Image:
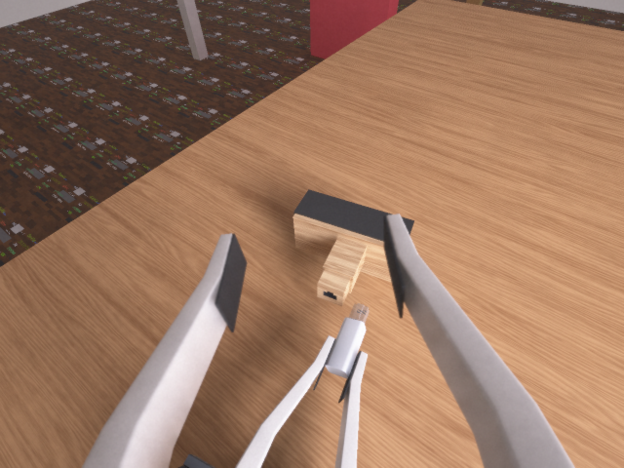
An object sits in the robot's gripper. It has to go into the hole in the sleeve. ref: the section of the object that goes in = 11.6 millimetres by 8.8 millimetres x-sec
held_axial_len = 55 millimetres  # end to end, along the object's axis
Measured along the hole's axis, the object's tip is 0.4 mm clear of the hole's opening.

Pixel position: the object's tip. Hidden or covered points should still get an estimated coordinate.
x=361, y=307
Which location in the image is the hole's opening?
x=329, y=295
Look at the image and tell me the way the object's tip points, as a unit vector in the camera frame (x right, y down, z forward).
[0.41, -0.72, 0.56]
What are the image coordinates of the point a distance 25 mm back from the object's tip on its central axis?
x=351, y=334
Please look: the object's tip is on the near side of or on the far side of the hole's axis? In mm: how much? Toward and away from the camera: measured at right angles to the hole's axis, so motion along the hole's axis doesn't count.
5.0 mm to the near side
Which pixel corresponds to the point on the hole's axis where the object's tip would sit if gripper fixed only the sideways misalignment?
x=329, y=295
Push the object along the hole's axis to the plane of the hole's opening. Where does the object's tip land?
x=362, y=306
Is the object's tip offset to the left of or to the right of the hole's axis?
right
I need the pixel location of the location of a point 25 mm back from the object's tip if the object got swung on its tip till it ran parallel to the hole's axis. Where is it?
x=351, y=334
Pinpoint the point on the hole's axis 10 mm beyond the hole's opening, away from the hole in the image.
x=325, y=305
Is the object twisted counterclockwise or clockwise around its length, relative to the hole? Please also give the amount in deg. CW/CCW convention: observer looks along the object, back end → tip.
Can't tell exactly from this view: probably between 6 degrees clockwise and 26 degrees counterclockwise. I'd look again from closer, or from another side.
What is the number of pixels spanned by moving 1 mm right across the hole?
1.2
